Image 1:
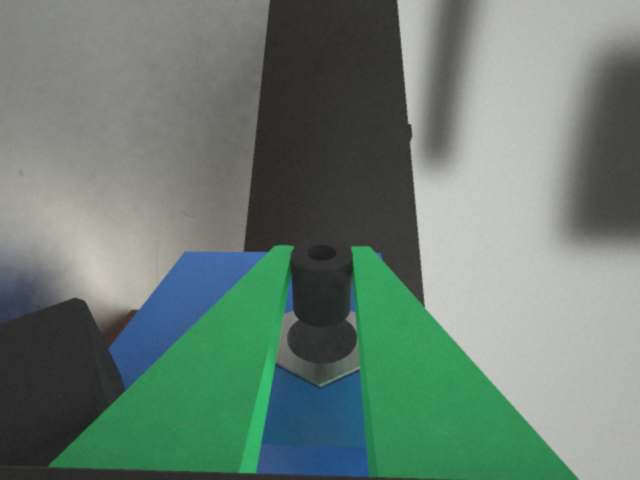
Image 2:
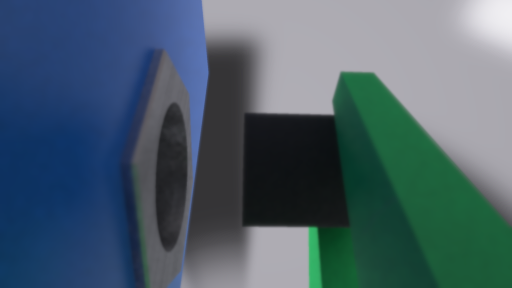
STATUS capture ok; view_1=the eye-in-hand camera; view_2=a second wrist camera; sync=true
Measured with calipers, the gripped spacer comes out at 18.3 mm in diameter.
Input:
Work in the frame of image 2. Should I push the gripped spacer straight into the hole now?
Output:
Yes. It's lined up and straight, so guide it straight in.
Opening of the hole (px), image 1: [322, 336]
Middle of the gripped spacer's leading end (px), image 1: [321, 307]
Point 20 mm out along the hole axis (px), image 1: [321, 286]
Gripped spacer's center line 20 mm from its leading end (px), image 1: [321, 252]
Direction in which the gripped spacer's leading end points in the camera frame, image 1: [0.01, 0.89, 0.46]
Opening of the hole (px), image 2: [174, 175]
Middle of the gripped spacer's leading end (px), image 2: [243, 168]
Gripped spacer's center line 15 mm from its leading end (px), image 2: [334, 170]
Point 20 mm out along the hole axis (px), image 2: [300, 177]
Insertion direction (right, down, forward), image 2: [-1.00, -0.02, -0.04]
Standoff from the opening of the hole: 10.8 mm
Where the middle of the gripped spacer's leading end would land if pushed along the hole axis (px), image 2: [176, 167]
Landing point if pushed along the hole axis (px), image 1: [322, 332]
